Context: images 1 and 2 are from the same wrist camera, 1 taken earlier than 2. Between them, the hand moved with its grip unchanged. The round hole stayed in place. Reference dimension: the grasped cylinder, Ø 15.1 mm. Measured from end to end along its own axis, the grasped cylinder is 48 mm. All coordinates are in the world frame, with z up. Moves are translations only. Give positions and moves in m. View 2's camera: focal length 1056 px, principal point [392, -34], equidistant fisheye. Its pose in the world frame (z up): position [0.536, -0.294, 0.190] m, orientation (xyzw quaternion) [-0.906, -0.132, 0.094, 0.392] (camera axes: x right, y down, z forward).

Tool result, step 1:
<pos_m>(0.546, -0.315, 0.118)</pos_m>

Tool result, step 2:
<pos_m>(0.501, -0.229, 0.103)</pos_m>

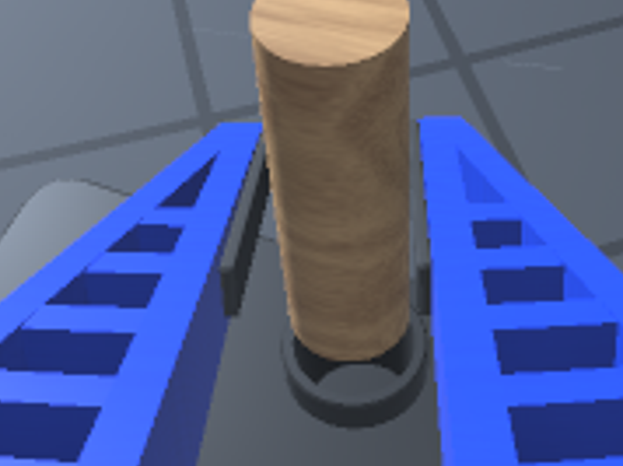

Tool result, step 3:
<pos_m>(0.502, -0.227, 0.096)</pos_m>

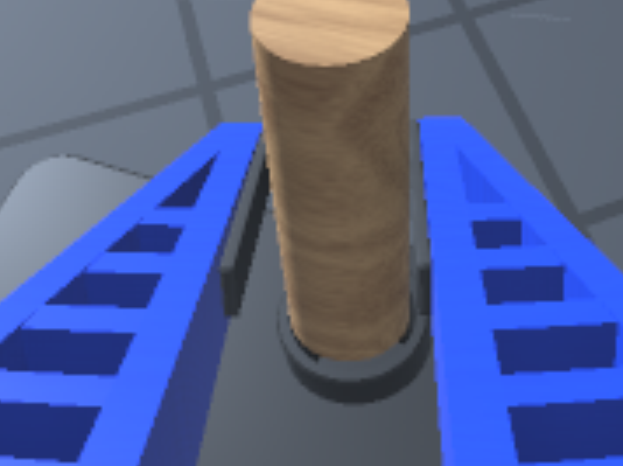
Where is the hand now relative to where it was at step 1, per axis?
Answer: (-0.044, 0.088, -0.022)
